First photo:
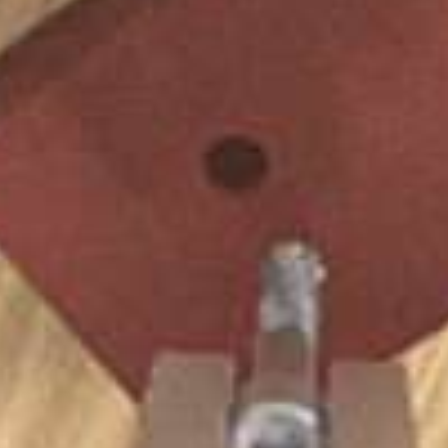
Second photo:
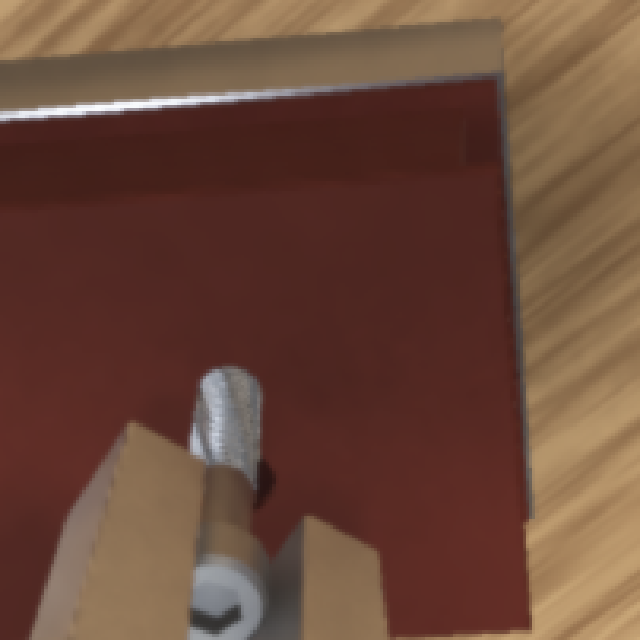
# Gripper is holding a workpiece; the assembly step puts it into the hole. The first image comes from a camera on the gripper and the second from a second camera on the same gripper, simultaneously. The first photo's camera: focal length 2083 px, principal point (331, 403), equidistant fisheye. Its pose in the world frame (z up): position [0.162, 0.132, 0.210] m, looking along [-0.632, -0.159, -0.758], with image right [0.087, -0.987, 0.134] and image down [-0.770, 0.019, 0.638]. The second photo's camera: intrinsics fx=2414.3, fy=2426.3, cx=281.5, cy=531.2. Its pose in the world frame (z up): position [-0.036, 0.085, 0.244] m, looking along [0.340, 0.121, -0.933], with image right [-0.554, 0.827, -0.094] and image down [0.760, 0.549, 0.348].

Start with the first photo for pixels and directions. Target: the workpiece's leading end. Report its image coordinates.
(292, 266)

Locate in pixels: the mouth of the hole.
(235, 166)

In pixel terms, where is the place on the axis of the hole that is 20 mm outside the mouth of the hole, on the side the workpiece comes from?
(232, 251)

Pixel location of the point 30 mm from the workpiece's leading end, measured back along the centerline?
(279, 417)

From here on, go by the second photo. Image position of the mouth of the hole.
(238, 481)

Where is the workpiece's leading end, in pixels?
(229, 393)

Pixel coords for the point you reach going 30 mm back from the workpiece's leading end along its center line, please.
(214, 571)

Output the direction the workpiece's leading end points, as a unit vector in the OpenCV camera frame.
[0.02, -0.53, 0.85]

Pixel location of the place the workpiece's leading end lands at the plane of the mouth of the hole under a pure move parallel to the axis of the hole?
(233, 373)

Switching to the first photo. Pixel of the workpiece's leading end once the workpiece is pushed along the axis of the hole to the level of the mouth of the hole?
(292, 249)

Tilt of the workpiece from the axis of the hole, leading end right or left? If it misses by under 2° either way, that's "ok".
Right

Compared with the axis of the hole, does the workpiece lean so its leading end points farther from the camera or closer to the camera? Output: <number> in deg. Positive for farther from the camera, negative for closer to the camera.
-0.9

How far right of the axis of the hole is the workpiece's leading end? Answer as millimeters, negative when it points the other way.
6.1

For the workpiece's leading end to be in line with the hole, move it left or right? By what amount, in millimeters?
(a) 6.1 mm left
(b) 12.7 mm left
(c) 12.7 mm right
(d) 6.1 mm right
a

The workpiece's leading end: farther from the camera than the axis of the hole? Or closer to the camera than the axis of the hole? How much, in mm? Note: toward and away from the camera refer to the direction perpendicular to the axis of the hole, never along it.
Farther, 9.9 mm

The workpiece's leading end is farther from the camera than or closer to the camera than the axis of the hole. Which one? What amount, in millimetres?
Farther, 9.9 mm

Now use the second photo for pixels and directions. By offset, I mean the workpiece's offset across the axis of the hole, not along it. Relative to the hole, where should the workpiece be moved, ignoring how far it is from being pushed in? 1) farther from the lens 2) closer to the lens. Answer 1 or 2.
1

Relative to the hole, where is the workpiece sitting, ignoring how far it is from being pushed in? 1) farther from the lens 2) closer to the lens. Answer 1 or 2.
2
